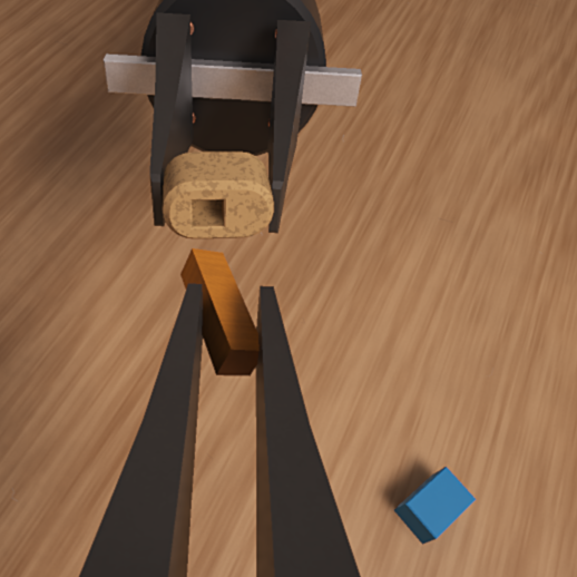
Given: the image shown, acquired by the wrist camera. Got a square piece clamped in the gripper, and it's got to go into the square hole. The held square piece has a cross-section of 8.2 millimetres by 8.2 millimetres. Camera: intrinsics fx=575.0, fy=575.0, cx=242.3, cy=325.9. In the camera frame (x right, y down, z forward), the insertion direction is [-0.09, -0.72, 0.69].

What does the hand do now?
Tilt the square piece's tail end 12° left and 3° toward the camera, pivoting on its leading end. Turn it 22° counterclockwise, as seen from its tail end. Move the square piece 2.6 mm right. Then push it straight in.
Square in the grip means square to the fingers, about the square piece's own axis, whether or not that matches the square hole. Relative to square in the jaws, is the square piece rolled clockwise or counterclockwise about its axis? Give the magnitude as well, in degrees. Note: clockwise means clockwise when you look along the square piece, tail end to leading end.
Clockwise, 22°
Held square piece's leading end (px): (201, 263)
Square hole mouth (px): (208, 214)
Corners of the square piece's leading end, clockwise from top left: (191, 248), (222, 252), (210, 277), (180, 274)
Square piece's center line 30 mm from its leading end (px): (238, 358)
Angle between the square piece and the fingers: 19°
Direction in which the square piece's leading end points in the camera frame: [-0.30, -0.72, 0.62]
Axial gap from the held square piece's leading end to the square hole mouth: 20.1 mm
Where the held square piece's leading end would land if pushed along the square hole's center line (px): (198, 214)
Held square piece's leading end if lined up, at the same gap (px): (212, 263)
